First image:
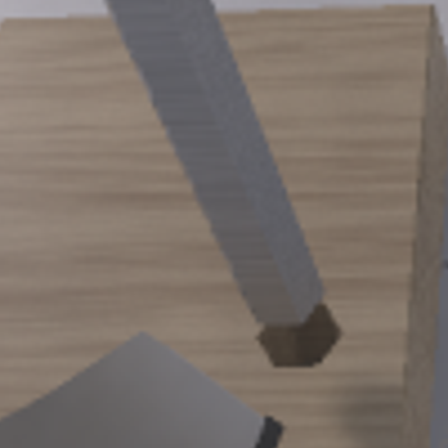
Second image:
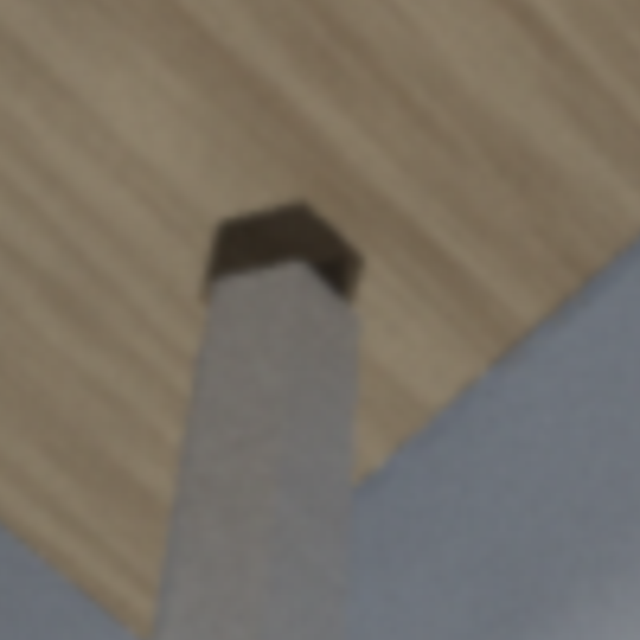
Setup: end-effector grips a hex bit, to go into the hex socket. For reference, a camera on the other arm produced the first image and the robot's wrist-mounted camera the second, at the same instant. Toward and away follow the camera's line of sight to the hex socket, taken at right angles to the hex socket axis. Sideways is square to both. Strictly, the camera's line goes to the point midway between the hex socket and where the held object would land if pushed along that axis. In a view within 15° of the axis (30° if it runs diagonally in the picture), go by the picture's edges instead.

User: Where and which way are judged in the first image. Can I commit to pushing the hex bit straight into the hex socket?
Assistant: Yes. It's lined up and straight, so slide it straight in.
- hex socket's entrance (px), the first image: [299, 335]
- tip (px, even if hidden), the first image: [285, 297]
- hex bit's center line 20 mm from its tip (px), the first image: [236, 183]
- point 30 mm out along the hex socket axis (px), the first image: [228, 165]
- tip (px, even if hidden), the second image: [278, 333]
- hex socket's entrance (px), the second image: [281, 279]
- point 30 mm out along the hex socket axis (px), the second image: [257, 535]
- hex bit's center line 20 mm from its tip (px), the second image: [260, 508]
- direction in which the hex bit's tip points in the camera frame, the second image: [0.05, -0.57, 0.82]
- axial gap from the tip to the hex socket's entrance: 7.3 mm
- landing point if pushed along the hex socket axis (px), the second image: [283, 278]
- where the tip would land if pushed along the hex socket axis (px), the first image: [300, 334]
